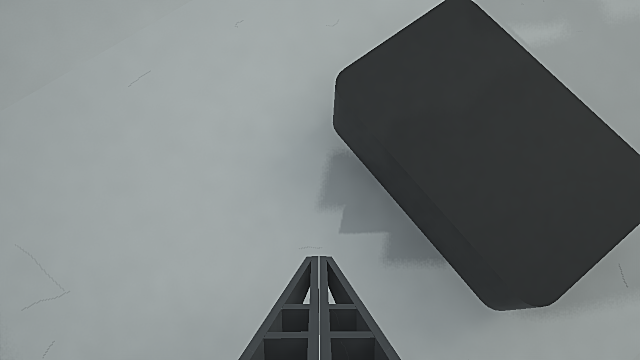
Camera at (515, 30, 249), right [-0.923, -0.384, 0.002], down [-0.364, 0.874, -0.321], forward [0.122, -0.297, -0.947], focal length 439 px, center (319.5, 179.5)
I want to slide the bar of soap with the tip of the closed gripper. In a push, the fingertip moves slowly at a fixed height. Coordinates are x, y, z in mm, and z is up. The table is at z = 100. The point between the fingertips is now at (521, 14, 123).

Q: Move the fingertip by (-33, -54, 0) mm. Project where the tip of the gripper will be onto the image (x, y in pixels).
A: (481, 146)

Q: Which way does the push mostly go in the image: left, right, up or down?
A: right

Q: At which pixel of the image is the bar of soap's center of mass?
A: (478, 149)

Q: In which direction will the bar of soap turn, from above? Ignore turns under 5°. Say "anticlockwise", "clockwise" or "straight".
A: straight

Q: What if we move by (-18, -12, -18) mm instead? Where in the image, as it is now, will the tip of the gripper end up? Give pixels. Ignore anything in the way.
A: (385, 260)
